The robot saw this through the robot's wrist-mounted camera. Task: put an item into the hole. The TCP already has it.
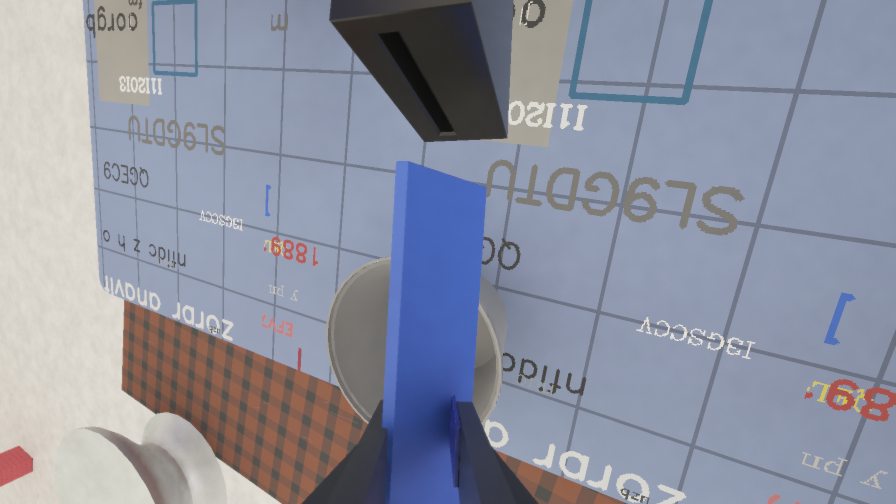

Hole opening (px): (424, 96)
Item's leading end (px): (450, 176)
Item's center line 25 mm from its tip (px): (443, 296)
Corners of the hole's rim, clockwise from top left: (376, 36), (397, 34), (454, 134), (440, 134)
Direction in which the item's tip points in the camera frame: [0.06, -1.00, -0.07]
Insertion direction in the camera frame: [0.06, -0.99, 0.11]
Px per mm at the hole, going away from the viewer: 2.4
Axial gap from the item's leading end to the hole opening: 16.9 mm
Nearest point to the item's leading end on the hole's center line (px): (418, 174)
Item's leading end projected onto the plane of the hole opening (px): (455, 98)
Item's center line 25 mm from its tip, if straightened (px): (443, 298)
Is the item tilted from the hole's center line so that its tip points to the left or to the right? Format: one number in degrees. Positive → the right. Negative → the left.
0
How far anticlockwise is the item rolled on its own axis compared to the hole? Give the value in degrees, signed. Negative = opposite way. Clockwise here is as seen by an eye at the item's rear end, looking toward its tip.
10
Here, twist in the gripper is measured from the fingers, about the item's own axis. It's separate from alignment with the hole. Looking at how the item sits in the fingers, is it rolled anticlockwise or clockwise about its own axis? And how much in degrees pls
27° anticlockwise
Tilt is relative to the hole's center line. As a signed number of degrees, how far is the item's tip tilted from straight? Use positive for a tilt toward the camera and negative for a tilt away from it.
+10°
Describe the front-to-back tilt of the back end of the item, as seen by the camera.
Leaning away from the camera
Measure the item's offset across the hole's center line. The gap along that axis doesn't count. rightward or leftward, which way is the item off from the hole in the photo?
rightward
